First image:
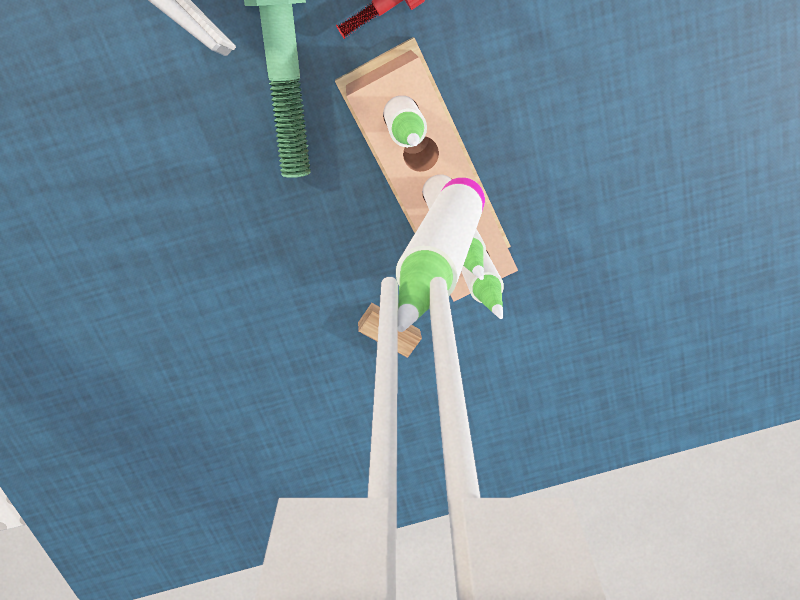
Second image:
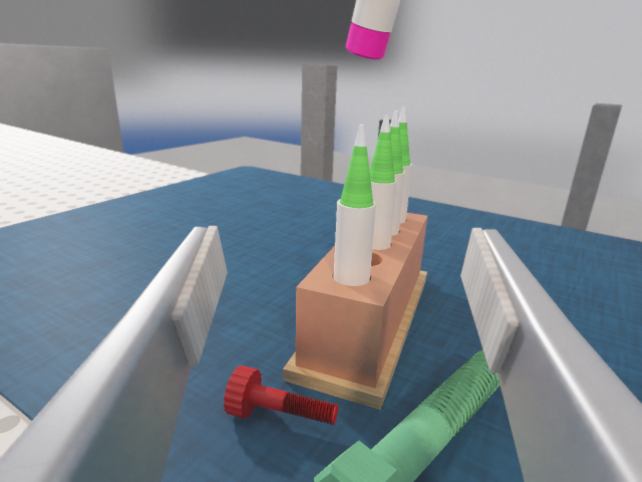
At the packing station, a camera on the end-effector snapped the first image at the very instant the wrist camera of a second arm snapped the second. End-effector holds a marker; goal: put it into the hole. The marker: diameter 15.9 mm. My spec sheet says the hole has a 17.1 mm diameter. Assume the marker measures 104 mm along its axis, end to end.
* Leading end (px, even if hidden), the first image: (462,198)
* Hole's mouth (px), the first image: (421,154)
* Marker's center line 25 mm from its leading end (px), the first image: (452,219)
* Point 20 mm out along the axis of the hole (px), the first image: (425,163)
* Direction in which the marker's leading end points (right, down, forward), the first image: [0.21, -0.40, 0.89]
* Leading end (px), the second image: (364,54)
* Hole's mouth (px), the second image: (364,258)
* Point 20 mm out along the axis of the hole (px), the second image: (367,219)
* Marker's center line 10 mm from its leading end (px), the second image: (371,27)
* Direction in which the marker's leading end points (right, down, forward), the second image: [-0.21, 0.79, 0.57]
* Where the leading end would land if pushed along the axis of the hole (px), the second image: (351,257)
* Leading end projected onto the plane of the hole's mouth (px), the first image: (431,145)

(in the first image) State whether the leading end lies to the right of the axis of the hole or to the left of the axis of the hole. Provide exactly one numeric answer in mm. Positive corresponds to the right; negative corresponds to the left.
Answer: 5.0

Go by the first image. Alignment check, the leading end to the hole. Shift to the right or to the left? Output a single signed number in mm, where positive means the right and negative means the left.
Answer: -5.0

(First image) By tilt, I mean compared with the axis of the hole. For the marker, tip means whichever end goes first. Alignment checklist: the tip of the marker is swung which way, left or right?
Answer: right

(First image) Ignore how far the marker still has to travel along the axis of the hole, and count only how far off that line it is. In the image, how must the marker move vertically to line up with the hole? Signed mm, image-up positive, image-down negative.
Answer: -4.2 mm

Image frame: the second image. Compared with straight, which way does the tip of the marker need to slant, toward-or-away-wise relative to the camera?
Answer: Toward the camera

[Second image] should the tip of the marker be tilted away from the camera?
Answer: no
